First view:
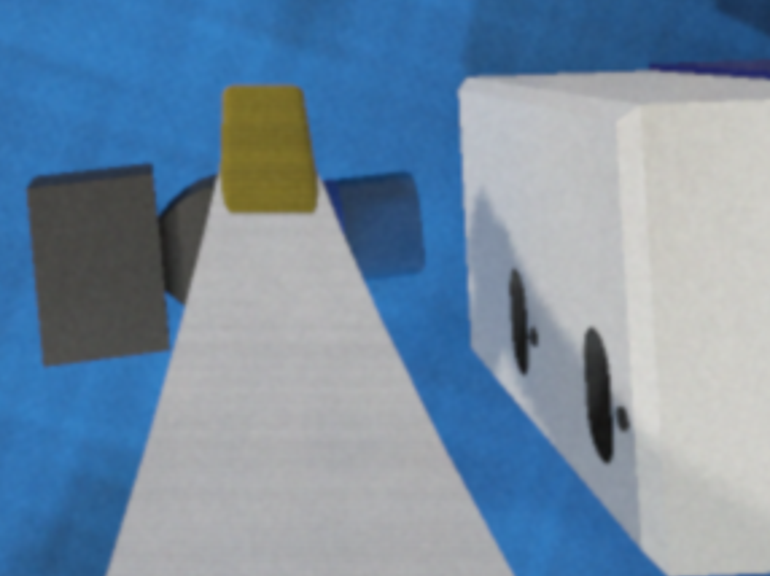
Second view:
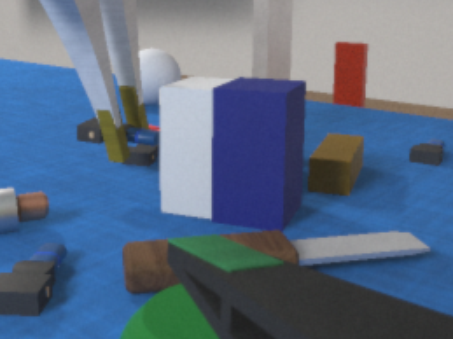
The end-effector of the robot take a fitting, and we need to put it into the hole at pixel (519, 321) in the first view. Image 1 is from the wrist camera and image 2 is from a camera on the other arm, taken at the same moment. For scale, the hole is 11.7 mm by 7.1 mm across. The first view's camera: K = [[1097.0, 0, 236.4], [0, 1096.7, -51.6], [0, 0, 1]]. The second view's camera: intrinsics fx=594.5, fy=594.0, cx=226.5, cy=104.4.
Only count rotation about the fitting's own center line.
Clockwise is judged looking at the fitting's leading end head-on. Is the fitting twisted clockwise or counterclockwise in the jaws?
clockwise
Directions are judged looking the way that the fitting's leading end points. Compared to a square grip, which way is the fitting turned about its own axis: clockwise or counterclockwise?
counterclockwise
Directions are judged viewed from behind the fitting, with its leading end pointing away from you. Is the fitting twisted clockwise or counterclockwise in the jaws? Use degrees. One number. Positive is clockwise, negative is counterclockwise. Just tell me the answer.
-17
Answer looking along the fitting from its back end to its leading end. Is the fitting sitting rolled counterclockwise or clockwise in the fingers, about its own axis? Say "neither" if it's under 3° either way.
counterclockwise
